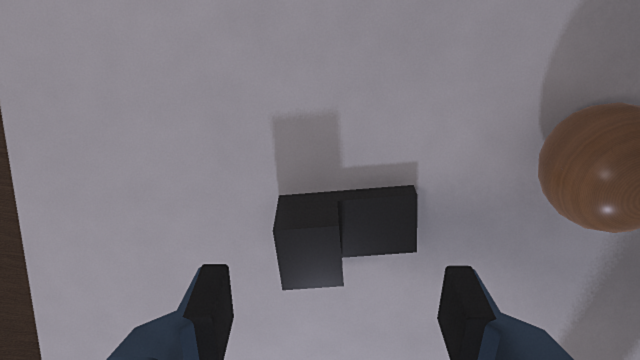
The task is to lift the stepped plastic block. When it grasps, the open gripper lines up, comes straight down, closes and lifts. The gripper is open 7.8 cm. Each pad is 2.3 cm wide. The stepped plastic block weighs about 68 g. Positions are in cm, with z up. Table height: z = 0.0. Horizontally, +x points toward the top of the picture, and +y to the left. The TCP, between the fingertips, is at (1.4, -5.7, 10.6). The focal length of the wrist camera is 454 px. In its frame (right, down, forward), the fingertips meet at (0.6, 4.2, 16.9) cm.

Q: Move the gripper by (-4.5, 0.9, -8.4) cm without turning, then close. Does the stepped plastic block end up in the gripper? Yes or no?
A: Yes
